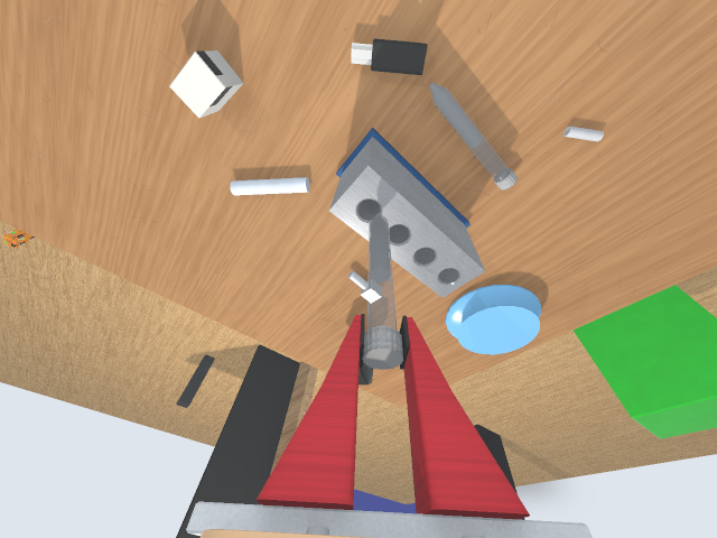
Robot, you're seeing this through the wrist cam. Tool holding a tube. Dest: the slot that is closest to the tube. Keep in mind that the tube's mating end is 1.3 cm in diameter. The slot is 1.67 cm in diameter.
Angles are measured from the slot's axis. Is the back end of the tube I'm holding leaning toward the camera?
No.
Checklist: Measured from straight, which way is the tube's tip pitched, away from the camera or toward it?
The tip is pitched 2° toward the camera.
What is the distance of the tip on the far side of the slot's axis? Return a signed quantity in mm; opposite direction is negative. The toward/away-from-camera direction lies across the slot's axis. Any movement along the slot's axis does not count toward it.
1.1
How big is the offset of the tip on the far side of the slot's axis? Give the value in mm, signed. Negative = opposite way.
1.1
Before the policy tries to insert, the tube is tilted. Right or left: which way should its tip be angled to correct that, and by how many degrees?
Right, 2 degrees
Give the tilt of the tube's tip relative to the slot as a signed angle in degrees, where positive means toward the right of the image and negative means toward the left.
-2°
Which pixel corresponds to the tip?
[378, 215]
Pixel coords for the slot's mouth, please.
[368, 211]
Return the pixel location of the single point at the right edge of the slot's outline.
[380, 211]
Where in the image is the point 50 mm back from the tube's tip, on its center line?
[380, 261]
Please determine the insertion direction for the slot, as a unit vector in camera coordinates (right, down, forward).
[0.08, -0.63, 0.77]
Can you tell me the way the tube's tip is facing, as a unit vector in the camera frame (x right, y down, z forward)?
[0.04, -0.67, 0.75]
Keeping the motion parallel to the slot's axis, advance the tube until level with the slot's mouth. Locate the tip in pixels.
[378, 213]
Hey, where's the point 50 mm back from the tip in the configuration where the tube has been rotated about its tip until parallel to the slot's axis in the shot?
[376, 258]
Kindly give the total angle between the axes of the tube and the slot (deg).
3°
